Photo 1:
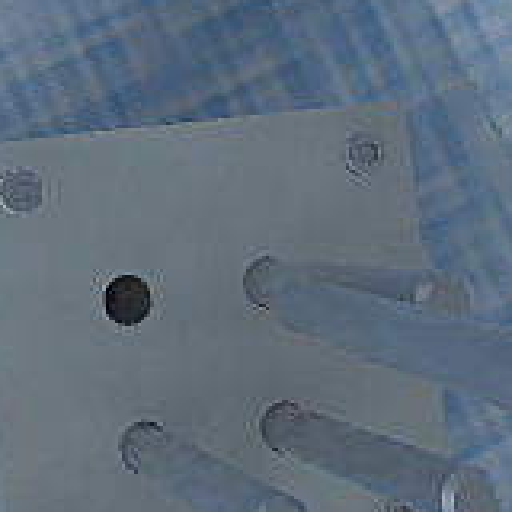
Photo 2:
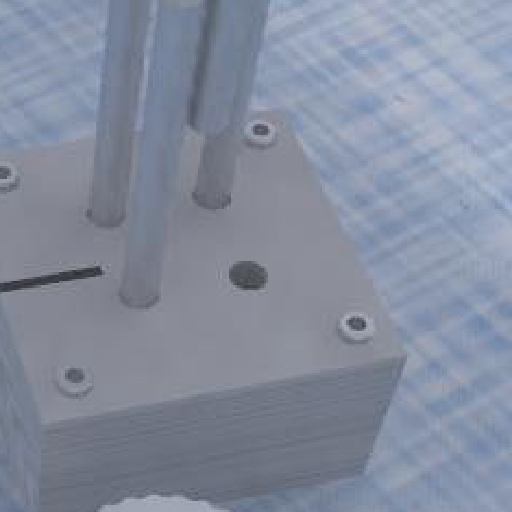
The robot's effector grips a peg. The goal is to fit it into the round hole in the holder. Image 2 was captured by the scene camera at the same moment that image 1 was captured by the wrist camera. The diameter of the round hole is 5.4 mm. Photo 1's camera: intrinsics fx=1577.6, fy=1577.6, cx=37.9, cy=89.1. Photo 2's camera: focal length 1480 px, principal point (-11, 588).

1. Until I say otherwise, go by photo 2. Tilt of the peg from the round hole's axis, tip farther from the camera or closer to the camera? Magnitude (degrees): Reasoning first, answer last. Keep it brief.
If it were straight, the peg would be seen about 50° from end-on
It's seen about 53° from end-on
Its tail end leans 53 - 50 = 3° farther from the camera, so its tip points closer to the camera
Final answer: 3° closer

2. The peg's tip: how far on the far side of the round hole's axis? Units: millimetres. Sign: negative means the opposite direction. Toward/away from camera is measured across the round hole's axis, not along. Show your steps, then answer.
Photo 2: tip at (206, 125), round hole at (248, 275)
Photo 1: tip at (298, 304), round hole at (127, 300)
Let g be the gap along the axis, d the offset away from photo 2's camera, and s the offset to the right in photo 2
s ≈ -9.0 mm
In photo 2 it looks 16.2 mm out along the axis: 0.7 g + 0.71 d + 0.02 s = 16.2
In photo 1 it looks -2.5 mm across the axis (down is positive): 0.99 d - 0.16 s = -2.5
Solving: g = 27.4 mm, d = -4.0 mm
Final answer: -4.0
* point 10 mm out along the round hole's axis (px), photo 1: (149, 304)
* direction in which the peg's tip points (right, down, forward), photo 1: [-0.14, 0.04, 0.99]
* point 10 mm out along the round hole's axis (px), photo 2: (260, 221)
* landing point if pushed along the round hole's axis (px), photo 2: (178, 285)
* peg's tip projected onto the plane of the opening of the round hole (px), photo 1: (217, 293)

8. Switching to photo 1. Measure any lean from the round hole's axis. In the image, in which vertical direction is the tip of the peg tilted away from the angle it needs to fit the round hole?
Up
